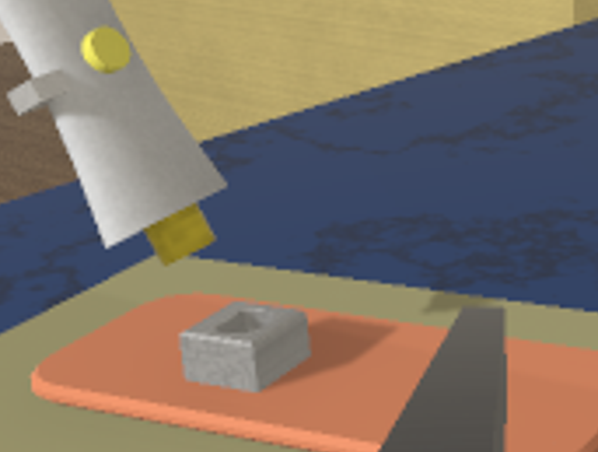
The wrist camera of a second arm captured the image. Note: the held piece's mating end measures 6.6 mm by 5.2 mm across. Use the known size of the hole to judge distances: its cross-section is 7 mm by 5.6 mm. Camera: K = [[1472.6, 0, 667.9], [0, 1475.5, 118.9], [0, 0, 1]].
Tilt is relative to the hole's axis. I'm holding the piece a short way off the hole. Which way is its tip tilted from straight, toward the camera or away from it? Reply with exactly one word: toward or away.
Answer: toward
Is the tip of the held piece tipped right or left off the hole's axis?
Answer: Right
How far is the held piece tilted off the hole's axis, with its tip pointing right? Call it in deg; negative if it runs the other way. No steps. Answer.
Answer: 21
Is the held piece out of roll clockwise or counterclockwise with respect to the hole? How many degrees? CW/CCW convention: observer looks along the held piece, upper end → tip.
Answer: Unclear from this view: somewhere between 22° clockwise and 5° counterclockwise. A closer look or another angle would help.
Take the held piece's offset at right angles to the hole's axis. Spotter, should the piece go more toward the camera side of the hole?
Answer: Yes
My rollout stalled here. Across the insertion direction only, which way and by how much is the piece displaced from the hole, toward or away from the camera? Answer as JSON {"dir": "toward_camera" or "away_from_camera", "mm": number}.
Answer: {"dir": "away_from_camera", "mm": 4.1}
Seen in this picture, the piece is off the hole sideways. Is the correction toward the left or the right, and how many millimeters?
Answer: Toward the right, 5.0 mm
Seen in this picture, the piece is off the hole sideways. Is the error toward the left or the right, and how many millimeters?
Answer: Toward the left, 5.0 mm
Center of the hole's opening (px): [243, 320]
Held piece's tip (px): [190, 253]
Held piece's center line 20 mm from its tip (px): [106, 101]
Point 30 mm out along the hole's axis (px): [214, 71]
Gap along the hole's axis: 7.7 mm
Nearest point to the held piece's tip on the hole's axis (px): [236, 259]
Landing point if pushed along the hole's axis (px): [197, 314]
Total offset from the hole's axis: 6.4 mm
